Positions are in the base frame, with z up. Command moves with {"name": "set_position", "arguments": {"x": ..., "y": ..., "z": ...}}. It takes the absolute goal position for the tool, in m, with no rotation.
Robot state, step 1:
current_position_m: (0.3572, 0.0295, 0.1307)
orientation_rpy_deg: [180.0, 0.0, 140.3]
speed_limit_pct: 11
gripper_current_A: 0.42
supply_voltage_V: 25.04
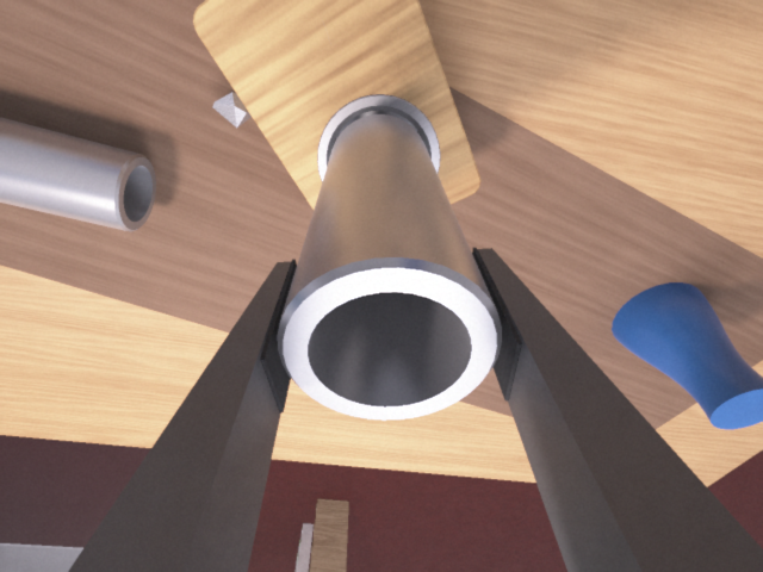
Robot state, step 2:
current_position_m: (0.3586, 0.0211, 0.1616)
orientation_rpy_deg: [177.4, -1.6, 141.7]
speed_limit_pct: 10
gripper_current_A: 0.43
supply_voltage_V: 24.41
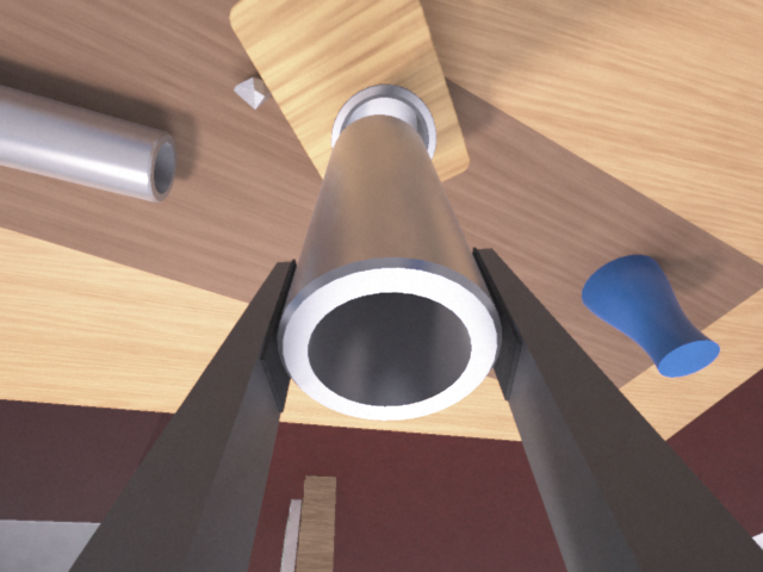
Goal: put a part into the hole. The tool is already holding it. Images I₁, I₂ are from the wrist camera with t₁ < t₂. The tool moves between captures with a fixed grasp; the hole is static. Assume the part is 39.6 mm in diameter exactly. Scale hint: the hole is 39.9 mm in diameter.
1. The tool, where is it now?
(0.3586, 0.0211, 0.1616)
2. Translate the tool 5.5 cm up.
{"name": "set_position", "arguments": {"x": 0.3586, "y": 0.0211, "z": 0.2166}}
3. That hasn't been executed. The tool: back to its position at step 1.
{"name": "set_position", "arguments": {"x": 0.3572, "y": 0.0295, "z": 0.1307}}
